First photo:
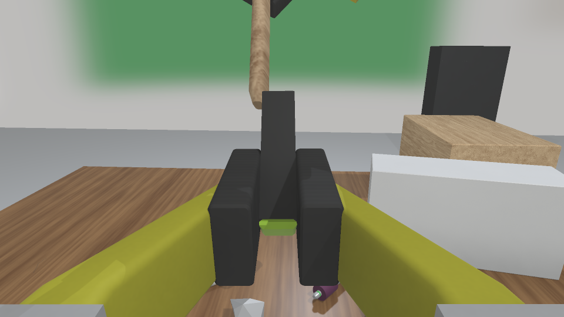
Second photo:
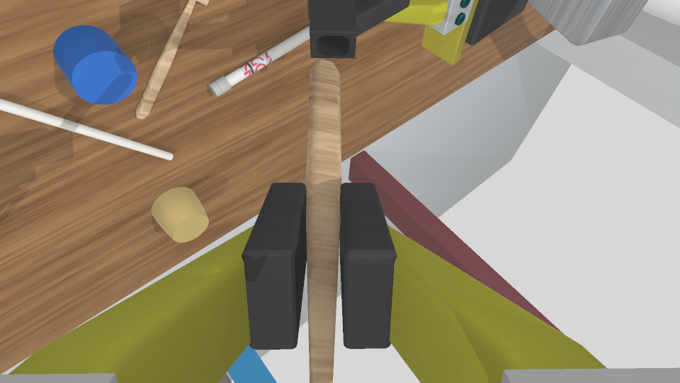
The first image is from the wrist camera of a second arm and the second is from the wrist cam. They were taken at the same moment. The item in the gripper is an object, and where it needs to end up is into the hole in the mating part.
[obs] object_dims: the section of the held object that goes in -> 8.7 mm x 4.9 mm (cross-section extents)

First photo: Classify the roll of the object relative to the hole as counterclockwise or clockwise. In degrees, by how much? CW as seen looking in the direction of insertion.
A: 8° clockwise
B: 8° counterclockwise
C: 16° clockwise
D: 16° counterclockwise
C
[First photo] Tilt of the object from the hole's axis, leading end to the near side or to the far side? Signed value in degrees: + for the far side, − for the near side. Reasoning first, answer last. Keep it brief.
Leading end at (258, 105)
30 mm back along its center line: (260, 27)
If it were straight, that would be at (260, 27)
The difference has a component of 0.0 px to the far side
At about 2.15 px/mm, that's 0.0 / 2.15 = 0.0 mm
Its back end leans asin(0.0 / 30) = 0° that way
Answer: 0
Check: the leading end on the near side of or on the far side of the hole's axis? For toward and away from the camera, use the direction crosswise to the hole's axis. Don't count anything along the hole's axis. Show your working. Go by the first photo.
The first photo: leading end at (258, 105), hole at (278, 101)
The second photo: leading end at (325, 64), hole at (333, 45)
Let g be the gap along the axis, d the offset away from the first photo's camera, and s the offset to the right in the first photo
s ≈ -6.0 mm
In the first photo it looks -1.1 mm out along the axis: 0.86 g - 0.51 d - 0.02 s = -1.1
In the second photo it looks -2.3 mm across the axis (right is positive): -1.0 d - 0.05 s = -2.3
Solving: g = 0.1 mm, d = 2.6 mm
Answer: Far side
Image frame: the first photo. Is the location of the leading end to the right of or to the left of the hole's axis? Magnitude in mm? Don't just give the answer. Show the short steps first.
Leading end at (258, 105), hole at (278, 101)
Gap along the axis ≈ 0.2 mm
Pushed straight in, it lands at (258, 105)
Its miss has a component of 20.1 px left
Scale that way ≈ 3.33 px/mm
Offset = 20.1 / 3.33 = 6.0 mm
Answer: 6.0 mm left
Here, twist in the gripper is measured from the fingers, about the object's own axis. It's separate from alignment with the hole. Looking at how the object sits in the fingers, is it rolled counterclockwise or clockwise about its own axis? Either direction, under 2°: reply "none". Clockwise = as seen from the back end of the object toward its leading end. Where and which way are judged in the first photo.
Clockwise
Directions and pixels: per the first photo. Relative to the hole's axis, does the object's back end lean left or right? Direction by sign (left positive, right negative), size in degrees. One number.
0
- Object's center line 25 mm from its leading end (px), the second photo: (324, 129)
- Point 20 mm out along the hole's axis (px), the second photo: (333, 97)
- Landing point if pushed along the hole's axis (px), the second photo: (325, 63)
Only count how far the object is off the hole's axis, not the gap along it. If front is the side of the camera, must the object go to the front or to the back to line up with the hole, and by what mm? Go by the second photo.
To the front, 6.2 mm.
